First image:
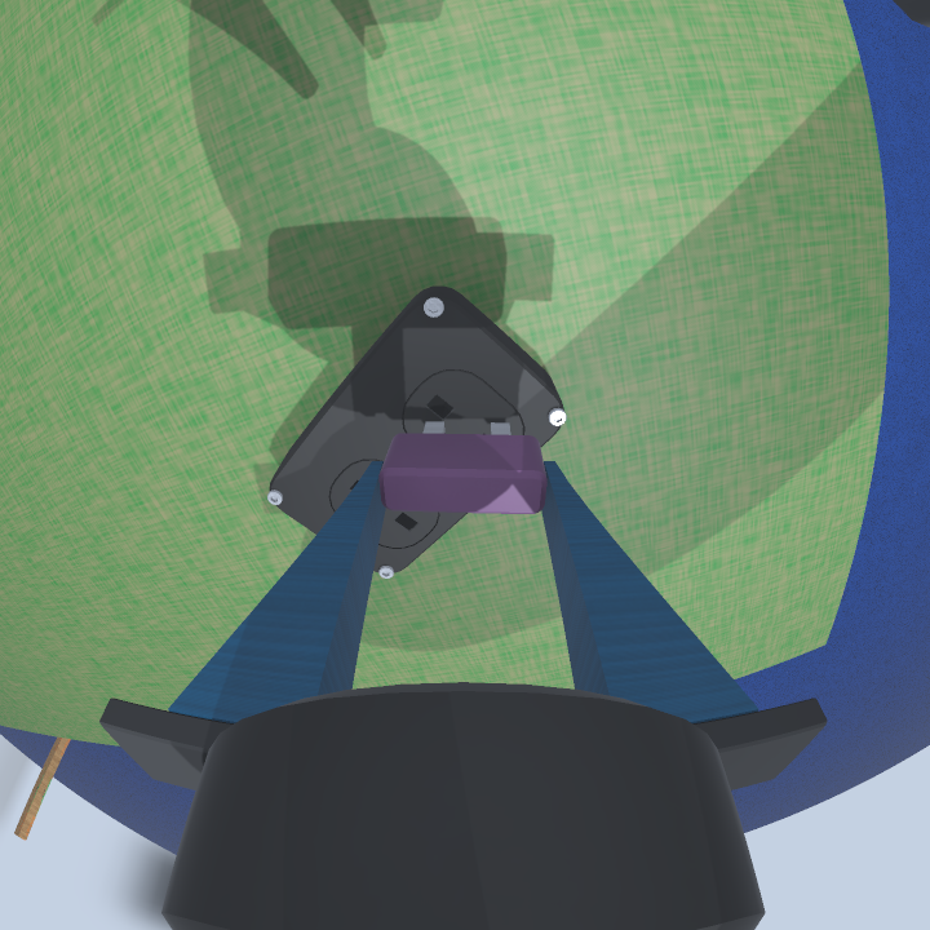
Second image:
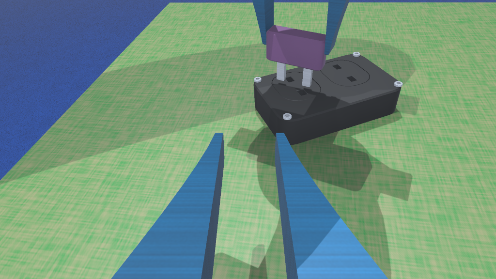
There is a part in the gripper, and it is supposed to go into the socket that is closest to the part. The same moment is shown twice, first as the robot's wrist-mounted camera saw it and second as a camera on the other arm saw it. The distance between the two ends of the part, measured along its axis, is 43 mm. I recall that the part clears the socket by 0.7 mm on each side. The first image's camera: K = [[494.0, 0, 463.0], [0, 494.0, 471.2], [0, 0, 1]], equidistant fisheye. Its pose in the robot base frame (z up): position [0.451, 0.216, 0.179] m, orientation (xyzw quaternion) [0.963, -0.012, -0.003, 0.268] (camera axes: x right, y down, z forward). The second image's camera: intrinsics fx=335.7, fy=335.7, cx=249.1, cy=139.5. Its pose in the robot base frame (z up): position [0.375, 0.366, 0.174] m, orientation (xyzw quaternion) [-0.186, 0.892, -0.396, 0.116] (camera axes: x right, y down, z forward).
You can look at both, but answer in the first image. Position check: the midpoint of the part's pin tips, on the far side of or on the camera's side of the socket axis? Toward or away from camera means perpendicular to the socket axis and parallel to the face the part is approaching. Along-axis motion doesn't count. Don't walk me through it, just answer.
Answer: Camera's side
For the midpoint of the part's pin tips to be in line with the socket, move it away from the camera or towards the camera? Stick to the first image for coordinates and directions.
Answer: Away
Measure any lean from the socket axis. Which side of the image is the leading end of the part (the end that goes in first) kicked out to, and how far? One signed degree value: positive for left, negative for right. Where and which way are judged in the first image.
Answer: -2°
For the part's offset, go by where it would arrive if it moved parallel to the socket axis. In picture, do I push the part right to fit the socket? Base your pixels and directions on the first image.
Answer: No
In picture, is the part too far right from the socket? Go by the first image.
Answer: Yes
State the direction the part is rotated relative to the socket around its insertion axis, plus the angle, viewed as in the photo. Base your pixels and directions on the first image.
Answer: counterclockwise, 42°
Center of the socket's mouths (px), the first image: [463, 426]
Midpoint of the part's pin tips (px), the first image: [467, 426]
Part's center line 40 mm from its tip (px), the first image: [462, 489]
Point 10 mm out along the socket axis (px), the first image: [463, 439]
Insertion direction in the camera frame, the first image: [0.00, -0.52, 0.86]
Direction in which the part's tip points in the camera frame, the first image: [0.04, -0.50, 0.86]
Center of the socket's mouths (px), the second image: [295, 85]
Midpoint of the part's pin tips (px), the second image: [293, 82]
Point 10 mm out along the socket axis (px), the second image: [296, 74]
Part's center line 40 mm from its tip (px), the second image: [296, 36]
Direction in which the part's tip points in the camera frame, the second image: [0.03, 0.73, 0.69]
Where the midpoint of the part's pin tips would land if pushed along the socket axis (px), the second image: [293, 86]
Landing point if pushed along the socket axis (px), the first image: [467, 422]
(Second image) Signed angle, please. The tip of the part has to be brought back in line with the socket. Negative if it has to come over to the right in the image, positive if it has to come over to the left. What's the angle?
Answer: -2°
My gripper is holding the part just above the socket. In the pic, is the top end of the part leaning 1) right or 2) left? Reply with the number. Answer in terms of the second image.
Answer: 1
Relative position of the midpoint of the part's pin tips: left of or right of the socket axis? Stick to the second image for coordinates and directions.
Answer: Left
